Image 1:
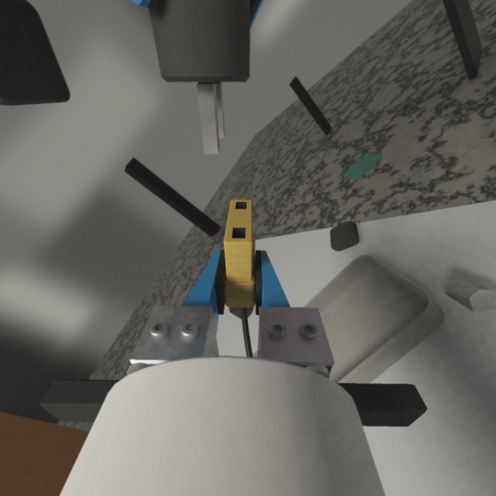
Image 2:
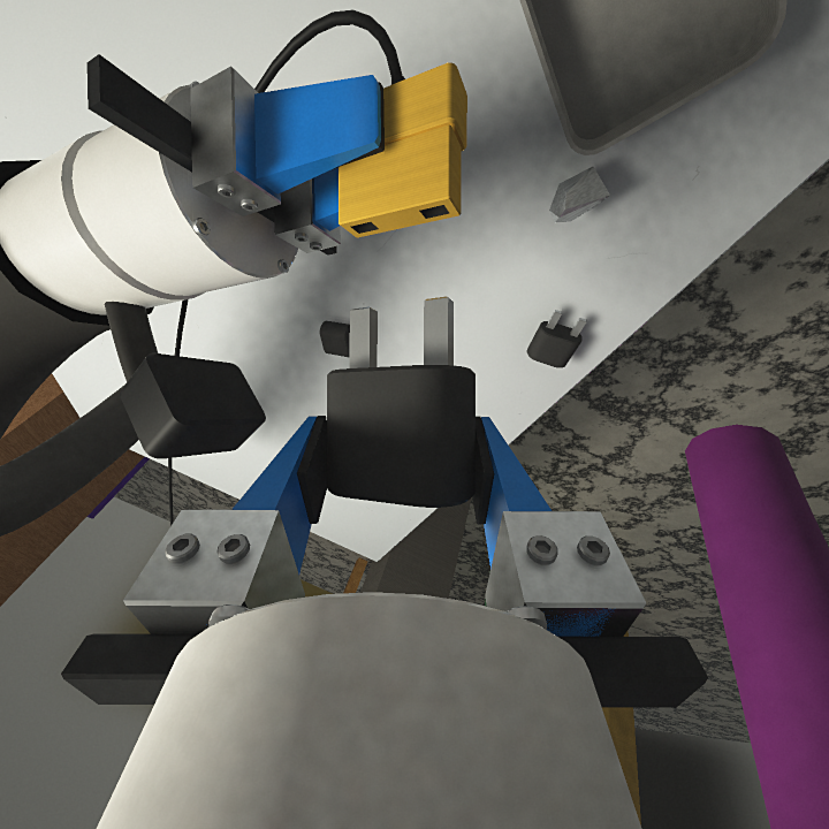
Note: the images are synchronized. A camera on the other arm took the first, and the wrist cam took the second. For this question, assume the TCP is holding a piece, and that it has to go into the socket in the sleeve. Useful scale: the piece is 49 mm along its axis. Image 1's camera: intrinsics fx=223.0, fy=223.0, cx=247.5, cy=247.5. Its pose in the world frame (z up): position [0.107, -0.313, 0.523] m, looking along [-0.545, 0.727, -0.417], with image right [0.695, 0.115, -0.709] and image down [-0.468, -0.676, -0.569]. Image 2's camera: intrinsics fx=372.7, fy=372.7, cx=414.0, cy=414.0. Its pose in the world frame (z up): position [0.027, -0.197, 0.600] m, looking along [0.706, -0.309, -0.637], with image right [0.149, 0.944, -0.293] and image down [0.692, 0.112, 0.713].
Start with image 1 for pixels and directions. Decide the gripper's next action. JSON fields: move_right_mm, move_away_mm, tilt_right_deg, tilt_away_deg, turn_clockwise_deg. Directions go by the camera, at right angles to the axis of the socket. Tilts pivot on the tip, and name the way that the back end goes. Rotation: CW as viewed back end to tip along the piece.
{"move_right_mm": 7.3, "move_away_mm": -5.2, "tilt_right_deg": 0, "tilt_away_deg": 0, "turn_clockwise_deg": 1}
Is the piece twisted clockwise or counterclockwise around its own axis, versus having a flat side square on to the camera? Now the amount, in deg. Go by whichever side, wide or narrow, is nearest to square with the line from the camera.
Clockwise, 6.9 degrees
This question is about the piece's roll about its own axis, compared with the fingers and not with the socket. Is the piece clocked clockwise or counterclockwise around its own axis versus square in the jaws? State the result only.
Counterclockwise
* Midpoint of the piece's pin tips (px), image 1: [216, 144]
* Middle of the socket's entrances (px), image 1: [240, 217]
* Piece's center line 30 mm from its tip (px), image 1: [206, 21]
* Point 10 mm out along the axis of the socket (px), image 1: [239, 193]
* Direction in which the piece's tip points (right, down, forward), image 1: [0.00, 0.80, 0.60]
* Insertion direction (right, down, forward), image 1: [0.00, 0.80, 0.60]
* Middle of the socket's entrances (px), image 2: [398, 220]
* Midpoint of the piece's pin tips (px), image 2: [399, 304]
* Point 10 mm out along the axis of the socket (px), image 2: [398, 255]
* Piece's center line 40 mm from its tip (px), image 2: [398, 458]
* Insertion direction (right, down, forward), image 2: [0.00, -1.00, -0.01]
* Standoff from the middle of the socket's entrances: 26.2 mm
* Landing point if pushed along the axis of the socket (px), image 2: [399, 202]
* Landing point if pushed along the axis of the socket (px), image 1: [221, 212]
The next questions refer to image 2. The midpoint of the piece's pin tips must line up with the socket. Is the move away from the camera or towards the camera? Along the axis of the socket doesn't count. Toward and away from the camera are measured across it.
Away
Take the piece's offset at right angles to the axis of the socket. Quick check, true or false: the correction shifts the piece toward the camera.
False
